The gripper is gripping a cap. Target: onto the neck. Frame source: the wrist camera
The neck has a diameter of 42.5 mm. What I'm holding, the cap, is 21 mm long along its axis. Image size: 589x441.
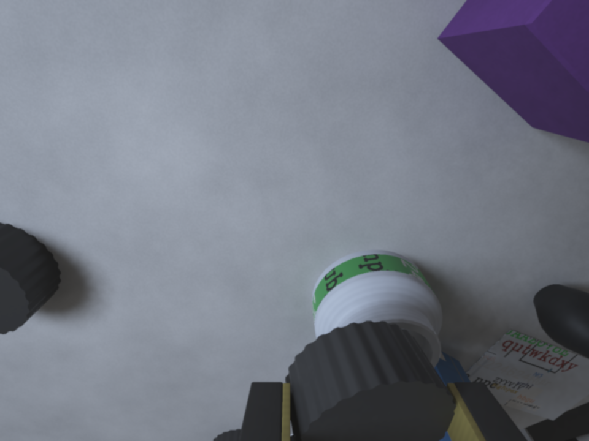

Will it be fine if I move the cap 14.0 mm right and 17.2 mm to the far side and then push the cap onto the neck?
No. Swing the cap's rear end 9 degrees left and 3 degrees to the near side, pivoting on its leading end. Then make that move, and guide it straight on.
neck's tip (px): (389,359)
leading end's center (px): (353,372)
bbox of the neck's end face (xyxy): [339, 322, 439, 391]
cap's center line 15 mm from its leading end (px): (370,415)
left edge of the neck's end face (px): (340,369)
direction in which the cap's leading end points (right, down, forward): [-0.18, -0.46, 0.87]
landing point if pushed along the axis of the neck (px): (346,338)
